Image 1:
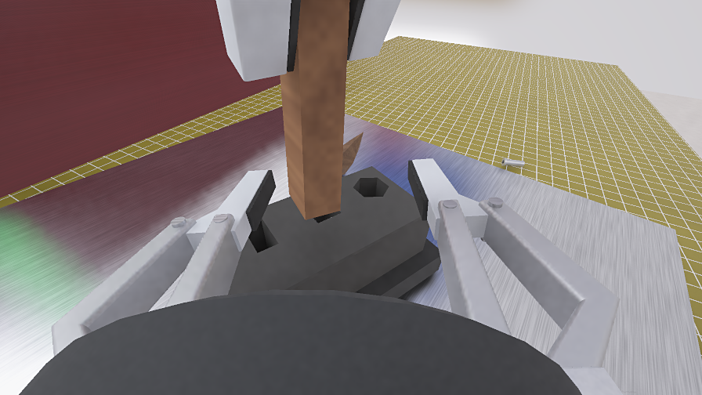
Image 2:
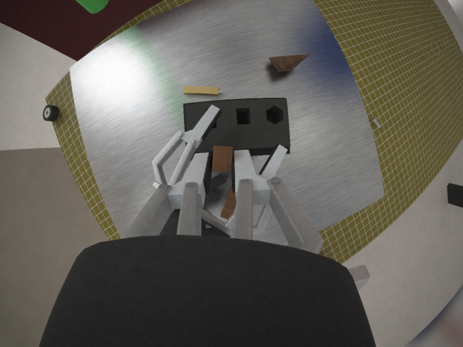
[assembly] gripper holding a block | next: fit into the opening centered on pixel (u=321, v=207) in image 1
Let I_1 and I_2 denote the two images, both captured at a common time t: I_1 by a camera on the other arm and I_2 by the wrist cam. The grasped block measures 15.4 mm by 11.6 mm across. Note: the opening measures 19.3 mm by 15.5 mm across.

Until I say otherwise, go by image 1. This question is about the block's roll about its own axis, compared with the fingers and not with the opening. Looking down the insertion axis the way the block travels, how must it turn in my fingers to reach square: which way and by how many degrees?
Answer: Counterclockwise, 7 degrees
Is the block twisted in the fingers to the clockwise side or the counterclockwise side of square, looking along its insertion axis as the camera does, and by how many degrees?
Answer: the clockwise side, 7 degrees
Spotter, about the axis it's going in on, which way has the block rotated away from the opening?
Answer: Clockwise
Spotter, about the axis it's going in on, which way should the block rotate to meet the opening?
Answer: Counterclockwise
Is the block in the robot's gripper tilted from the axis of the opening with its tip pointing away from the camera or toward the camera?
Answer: Toward
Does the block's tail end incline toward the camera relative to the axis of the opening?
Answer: No
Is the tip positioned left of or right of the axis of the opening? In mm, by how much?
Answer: Left, 3 mm
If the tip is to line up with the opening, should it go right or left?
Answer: Right
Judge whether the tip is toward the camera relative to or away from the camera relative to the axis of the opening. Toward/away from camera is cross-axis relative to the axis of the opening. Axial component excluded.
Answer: Toward
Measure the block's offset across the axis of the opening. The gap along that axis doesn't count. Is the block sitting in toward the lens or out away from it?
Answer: in
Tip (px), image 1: (313, 202)
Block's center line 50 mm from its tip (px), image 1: (310, 22)
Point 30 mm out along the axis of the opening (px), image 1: (319, 164)
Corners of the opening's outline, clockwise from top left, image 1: (301, 203), (323, 194), (341, 212), (318, 222)
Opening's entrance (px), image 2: (243, 116)
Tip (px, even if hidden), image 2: (219, 159)
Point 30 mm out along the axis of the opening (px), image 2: (245, 111)
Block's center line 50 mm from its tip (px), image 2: (221, 159)
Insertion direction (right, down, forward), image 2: [-0.02, -0.13, 0.99]
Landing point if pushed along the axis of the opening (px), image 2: (221, 157)
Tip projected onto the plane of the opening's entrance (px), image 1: (319, 289)
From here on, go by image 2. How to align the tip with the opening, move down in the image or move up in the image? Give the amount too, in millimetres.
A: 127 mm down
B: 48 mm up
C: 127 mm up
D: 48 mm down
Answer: B
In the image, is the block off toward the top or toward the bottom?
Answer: Bottom
